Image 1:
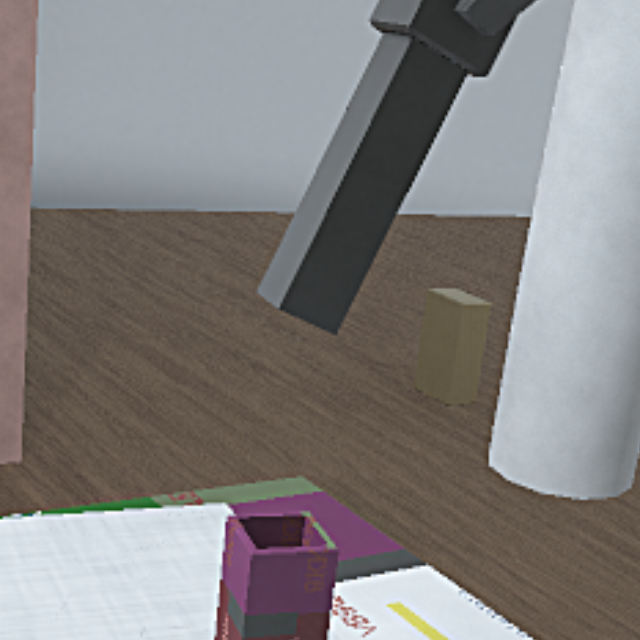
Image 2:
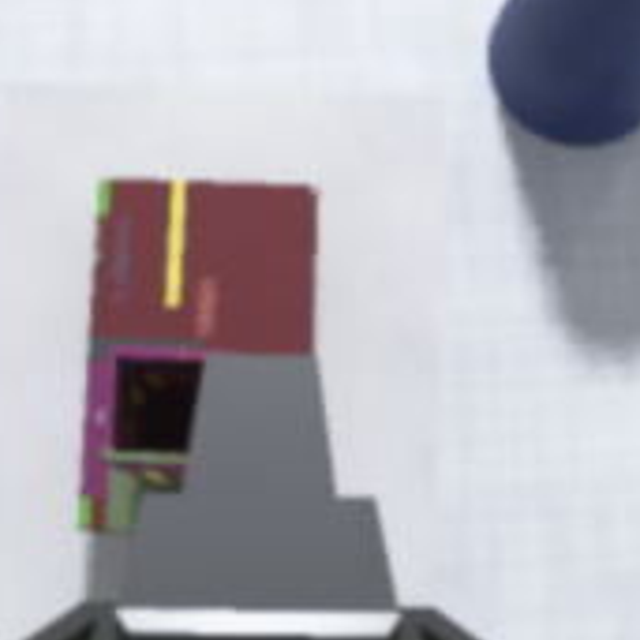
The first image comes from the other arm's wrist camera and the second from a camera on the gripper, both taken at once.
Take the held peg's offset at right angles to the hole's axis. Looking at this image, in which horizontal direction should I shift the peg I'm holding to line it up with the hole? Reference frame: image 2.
To the left.
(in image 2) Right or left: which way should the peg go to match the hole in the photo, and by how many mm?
Left, 16.2 mm
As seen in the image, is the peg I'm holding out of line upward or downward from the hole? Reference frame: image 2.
downward
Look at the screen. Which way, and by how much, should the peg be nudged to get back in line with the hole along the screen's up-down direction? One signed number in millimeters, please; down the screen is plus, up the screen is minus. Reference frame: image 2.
-4.3 mm
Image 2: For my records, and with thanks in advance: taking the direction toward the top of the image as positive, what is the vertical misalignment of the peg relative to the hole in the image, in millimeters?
-4.3 mm
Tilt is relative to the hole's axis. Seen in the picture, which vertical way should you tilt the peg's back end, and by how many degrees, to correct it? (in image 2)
Up, 22°
